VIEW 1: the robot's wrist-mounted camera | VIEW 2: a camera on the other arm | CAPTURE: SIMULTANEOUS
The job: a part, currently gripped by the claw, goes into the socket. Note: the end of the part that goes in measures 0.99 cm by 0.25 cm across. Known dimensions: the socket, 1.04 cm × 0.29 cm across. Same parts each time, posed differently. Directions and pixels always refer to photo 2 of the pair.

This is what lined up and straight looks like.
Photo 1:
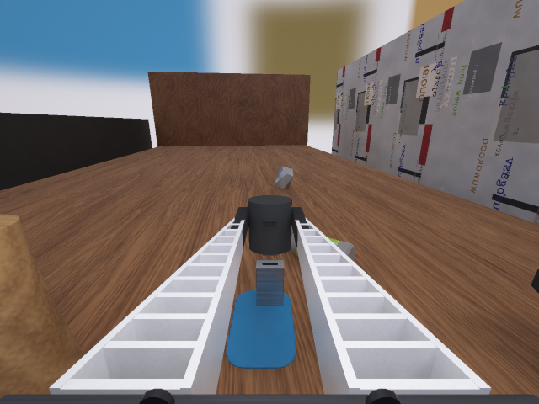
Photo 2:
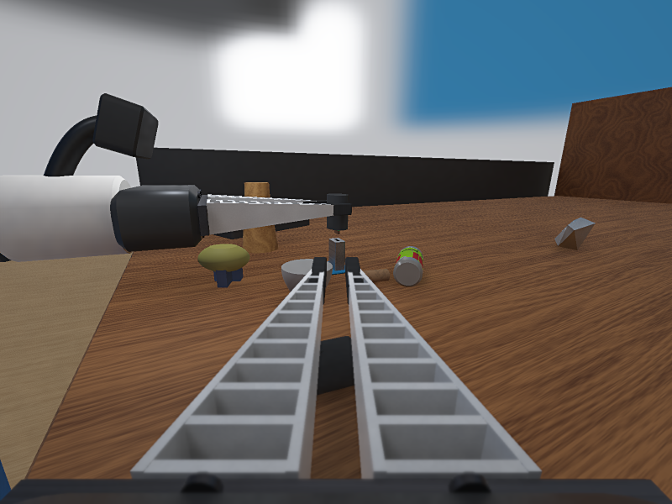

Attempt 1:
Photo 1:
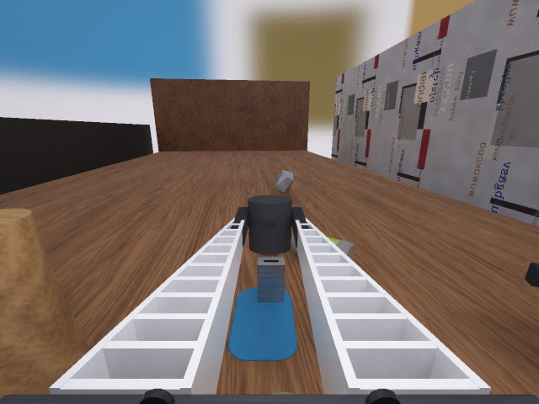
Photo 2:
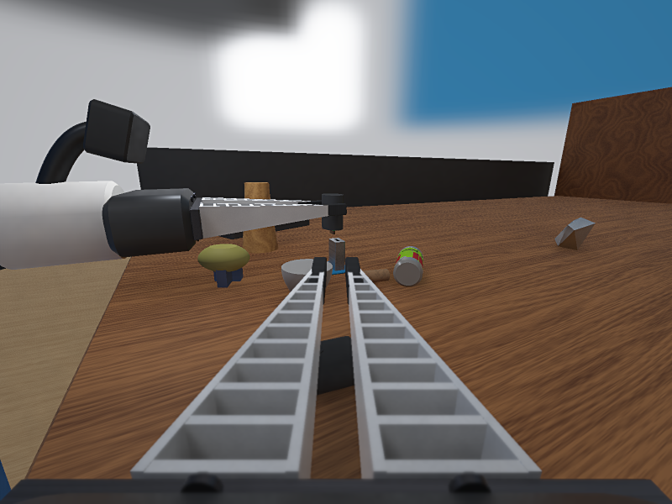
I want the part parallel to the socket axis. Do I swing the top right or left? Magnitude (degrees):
0.0 degrees
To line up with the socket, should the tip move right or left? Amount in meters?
0.0047 m right
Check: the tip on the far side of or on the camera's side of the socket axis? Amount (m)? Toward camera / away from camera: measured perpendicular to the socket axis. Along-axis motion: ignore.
0.0010 m to the camera's side
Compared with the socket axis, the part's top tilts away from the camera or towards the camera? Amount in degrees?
0.0 degrees
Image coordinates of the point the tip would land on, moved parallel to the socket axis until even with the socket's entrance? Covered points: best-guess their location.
[332, 240]

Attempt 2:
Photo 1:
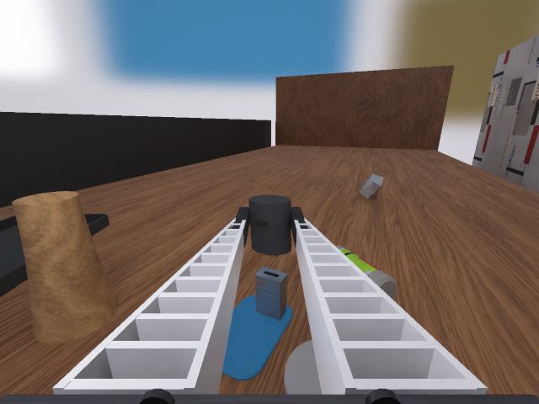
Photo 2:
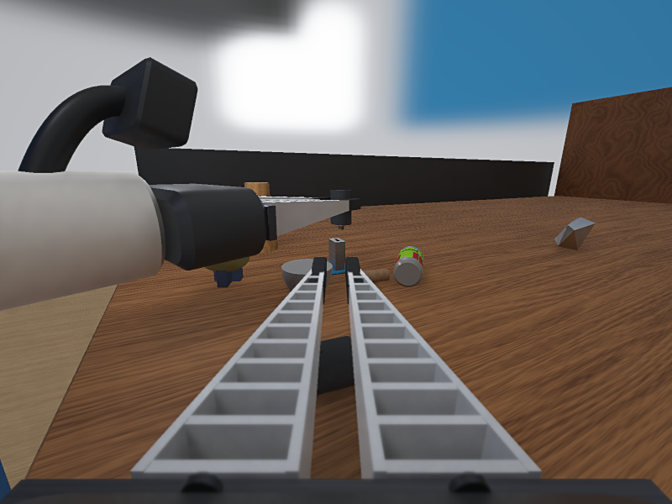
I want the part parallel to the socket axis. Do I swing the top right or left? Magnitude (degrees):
0.7 degrees right
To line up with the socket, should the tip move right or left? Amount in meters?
0.0038 m left
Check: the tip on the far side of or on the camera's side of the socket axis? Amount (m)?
0.0043 m to the far side
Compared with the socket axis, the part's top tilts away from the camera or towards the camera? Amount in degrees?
2.1 degrees away
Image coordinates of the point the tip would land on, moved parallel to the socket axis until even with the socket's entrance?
[340, 239]

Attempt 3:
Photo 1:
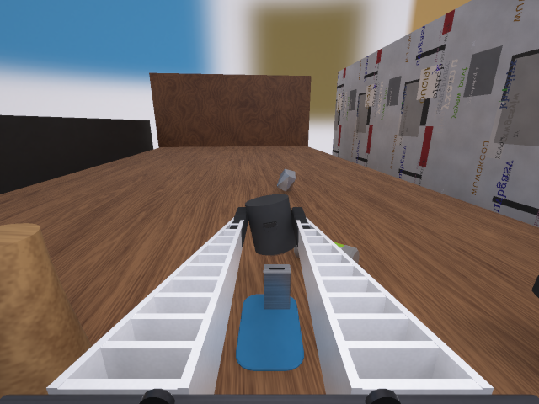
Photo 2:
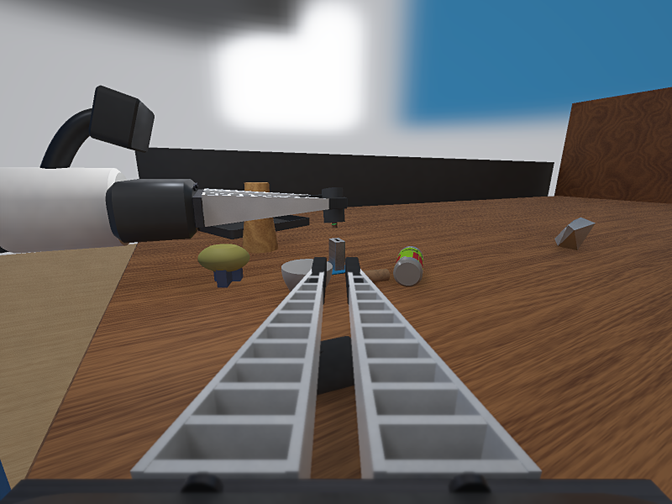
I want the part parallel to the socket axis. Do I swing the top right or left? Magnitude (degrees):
4.5 degrees right
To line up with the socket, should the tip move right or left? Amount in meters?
0.0023 m right
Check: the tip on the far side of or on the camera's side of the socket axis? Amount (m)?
0.0009 m to the camera's side
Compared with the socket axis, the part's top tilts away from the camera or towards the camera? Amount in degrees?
9.3 degrees away
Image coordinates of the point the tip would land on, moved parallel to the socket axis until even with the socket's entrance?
[334, 240]
